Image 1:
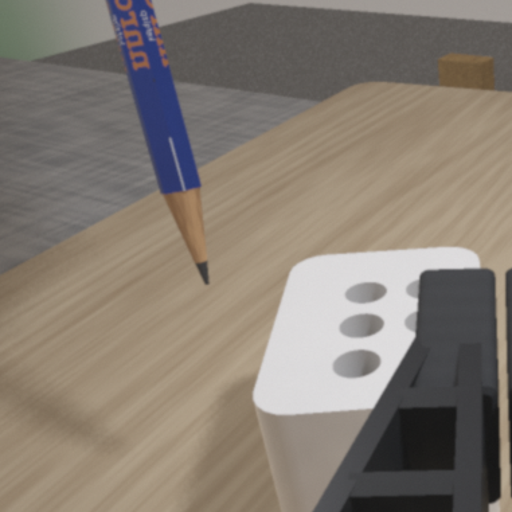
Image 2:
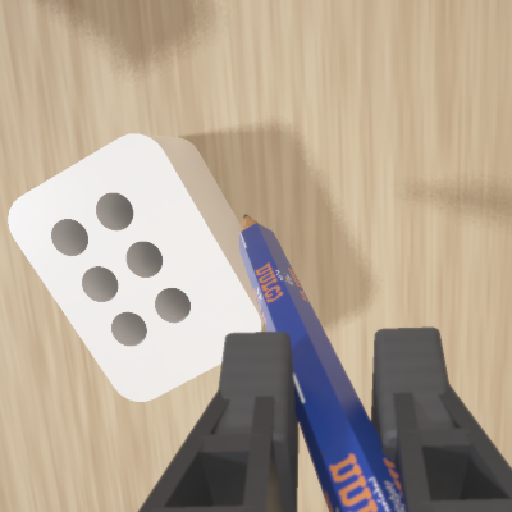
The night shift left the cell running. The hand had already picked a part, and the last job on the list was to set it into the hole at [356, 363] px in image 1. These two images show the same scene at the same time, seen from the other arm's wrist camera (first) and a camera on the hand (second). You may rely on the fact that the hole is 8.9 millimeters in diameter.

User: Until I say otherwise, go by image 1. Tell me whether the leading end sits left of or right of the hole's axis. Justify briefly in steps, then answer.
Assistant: Leading end at (207, 284), hole at (356, 363)
Gap along the axis ≈ 10.3 mm
Pushed straight in, it lands at (219, 329)
Its miss has a component of 127.1 px left
Scale that way ≈ 5.43 px/mm
Offset = 127.1 / 5.43 = 23.4 mm
Answer: Left
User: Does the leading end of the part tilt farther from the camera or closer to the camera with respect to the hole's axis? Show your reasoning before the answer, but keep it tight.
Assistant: If it were straight, the part would be seen about 63° from end-on
It's seen about 80° from end-on
Its tail end leans 80 - 63 = 17° farther from the camera, so its leading end points closer to the camera
Answer: Closer
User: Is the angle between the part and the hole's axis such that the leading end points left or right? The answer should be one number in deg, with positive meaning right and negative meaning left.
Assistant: 2
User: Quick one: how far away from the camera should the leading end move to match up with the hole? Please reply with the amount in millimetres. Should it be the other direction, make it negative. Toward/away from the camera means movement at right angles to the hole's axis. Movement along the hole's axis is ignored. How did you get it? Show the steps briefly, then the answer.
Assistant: Image 1: leading end at (207, 284), hole at (356, 363)
Image 2: leading end at (245, 215), hole at (114, 211)
Let g be the gap along the axis, d the offset away from image 1's camera, and s the offset to the right in image 1
s ≈ -23.4 mm
In image 1 it looks 19.7 mm out along the axis: 0.82 g + 0.57 d + 0.06 s = 19.7
In image 2 it looks 8.5 mm across the axis (down is positive): 0.88 d + 0.47 s = 8.5
Solving: g = 10.3 mm, d = 22.2 mm
Answer: -22.2
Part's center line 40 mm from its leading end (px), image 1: (147, 69)
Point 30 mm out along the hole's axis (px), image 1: (333, 214)
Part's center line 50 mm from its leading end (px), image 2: (283, 304)
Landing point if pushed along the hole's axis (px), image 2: (250, 211)
